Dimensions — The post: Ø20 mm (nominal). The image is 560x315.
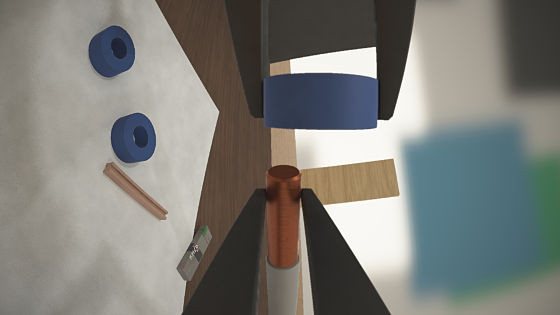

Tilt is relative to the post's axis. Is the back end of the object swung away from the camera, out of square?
Yes

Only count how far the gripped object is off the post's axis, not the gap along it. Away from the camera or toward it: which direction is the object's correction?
Away from the camera.

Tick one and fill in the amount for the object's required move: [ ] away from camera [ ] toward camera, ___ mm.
Away from camera, 26.7 mm

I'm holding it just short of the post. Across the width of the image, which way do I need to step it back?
To the left.
